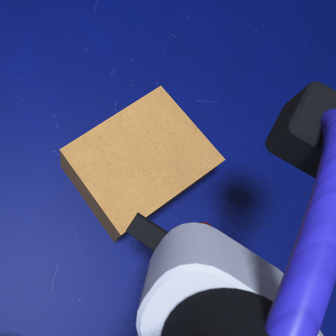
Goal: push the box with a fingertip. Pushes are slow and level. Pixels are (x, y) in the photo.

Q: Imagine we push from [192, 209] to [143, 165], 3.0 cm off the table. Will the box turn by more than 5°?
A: No.
